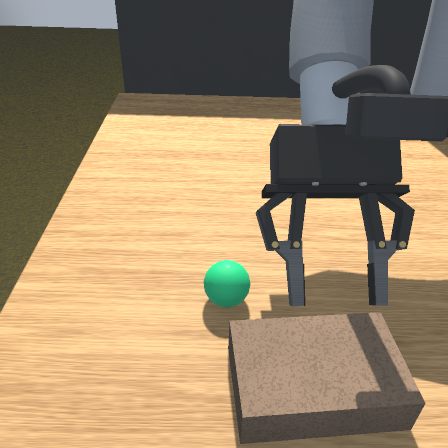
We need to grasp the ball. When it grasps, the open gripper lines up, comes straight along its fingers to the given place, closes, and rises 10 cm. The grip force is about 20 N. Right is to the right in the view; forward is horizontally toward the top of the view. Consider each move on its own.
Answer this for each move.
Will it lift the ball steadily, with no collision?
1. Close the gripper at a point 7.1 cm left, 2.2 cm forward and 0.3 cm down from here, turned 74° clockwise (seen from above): Yes
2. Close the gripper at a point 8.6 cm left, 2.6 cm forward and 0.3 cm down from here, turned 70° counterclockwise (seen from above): Yes
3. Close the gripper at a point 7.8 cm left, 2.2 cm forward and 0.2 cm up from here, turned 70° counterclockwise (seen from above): Yes
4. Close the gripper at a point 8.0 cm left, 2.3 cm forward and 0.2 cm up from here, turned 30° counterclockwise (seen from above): Yes
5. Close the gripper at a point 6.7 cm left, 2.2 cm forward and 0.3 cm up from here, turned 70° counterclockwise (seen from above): Yes
